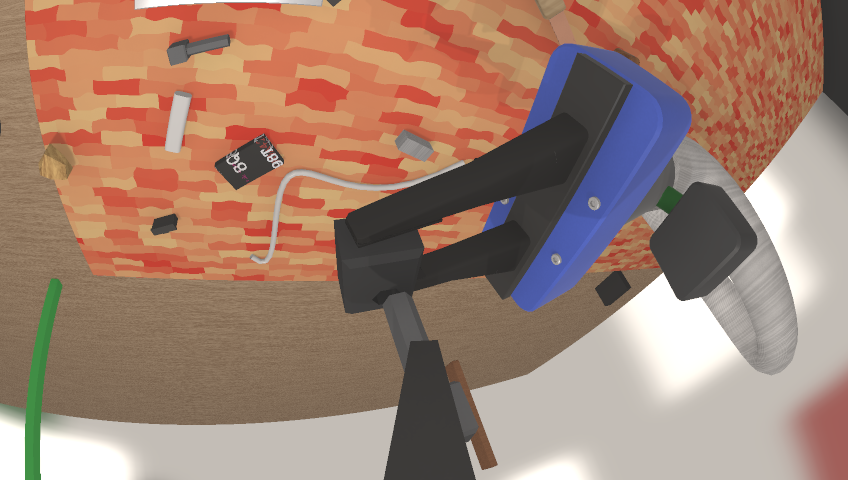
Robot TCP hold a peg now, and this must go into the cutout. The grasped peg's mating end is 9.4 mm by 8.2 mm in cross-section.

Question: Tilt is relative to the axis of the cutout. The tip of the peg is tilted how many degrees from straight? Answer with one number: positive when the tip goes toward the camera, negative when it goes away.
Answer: -6°
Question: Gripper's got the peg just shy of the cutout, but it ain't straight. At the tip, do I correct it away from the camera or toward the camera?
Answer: Toward
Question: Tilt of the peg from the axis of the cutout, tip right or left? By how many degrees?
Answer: left, 1°
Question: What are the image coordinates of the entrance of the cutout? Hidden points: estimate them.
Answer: (387, 296)
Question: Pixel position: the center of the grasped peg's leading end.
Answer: (397, 301)
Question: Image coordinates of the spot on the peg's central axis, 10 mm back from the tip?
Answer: (407, 328)
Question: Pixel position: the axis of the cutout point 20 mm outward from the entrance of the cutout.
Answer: (405, 356)
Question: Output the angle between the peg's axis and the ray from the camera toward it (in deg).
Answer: 57°
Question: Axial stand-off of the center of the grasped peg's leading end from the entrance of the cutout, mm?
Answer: 2.7 mm
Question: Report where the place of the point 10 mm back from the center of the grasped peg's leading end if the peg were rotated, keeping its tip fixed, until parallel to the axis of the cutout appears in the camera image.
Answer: (406, 330)
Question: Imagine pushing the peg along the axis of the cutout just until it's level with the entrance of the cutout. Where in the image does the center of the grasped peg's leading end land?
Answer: (395, 293)
